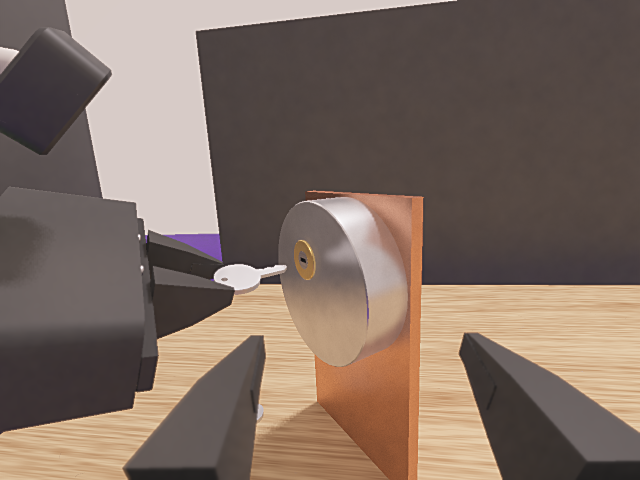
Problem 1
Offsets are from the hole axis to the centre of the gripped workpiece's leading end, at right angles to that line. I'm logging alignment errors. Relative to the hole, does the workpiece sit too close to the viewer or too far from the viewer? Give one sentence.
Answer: It sits too close to the viewer.
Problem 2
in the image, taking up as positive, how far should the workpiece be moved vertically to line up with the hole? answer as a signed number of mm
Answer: +2 mm
